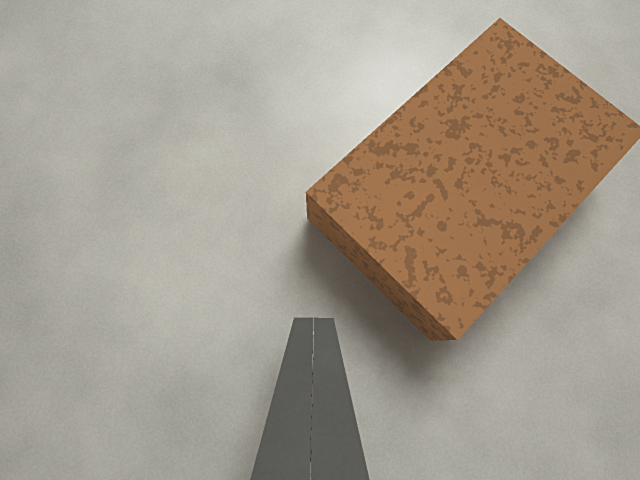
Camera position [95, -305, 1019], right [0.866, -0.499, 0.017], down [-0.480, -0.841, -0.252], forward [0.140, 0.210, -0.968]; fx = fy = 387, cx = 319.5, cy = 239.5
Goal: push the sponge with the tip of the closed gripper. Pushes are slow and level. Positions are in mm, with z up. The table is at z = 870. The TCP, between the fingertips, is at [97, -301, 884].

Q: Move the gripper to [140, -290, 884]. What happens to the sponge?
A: It slides along with almost no turn.
